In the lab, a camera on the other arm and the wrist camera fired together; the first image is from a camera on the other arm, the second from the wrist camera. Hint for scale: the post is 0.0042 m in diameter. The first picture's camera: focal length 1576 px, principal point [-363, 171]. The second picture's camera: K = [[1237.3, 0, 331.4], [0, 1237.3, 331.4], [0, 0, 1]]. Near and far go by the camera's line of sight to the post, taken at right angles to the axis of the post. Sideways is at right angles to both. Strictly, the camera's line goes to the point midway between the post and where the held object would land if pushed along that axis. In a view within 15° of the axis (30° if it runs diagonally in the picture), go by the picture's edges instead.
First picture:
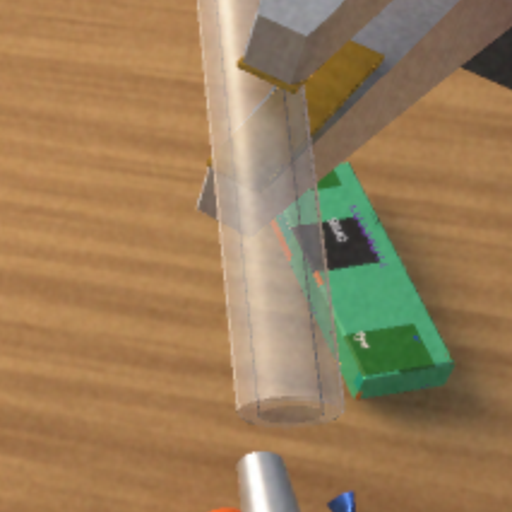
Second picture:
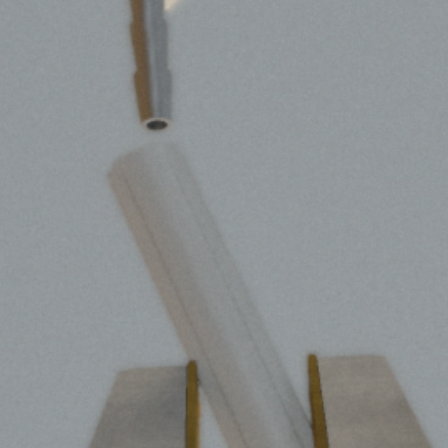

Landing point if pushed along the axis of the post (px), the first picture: [305, 478]
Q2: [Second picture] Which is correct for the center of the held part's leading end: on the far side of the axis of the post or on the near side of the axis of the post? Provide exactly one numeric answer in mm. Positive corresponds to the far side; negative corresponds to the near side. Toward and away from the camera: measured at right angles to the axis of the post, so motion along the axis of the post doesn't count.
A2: -3
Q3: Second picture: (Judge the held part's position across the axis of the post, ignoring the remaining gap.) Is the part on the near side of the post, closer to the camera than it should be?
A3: Yes
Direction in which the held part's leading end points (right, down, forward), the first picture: [-0.07, 0.90, -0.42]
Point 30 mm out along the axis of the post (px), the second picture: [180, 413]
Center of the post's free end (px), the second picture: [156, 125]
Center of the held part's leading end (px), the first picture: [291, 414]
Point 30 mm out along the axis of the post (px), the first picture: [197, 169]
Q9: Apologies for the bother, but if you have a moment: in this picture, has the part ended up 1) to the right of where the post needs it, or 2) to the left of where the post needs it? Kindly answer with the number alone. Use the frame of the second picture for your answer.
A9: 2
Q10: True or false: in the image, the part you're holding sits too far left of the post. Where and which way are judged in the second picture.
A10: True
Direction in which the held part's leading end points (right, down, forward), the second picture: [-0.42, -0.87, 0.25]
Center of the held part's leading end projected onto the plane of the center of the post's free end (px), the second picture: [139, 109]
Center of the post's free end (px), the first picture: [260, 464]
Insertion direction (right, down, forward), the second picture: [-0.11, -0.95, 0.30]
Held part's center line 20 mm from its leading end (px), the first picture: [264, 176]
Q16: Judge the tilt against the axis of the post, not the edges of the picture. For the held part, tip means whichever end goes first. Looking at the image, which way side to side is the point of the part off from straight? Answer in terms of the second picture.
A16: Left
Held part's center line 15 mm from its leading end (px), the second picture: [205, 295]
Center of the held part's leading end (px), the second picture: [143, 161]
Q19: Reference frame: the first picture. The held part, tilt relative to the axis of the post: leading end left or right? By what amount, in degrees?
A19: Left, 6.0 degrees
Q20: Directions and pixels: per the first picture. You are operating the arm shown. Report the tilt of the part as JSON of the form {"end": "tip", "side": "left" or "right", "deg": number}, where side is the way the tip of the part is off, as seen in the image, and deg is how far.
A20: {"end": "tip", "side": "left", "deg": 6.0}
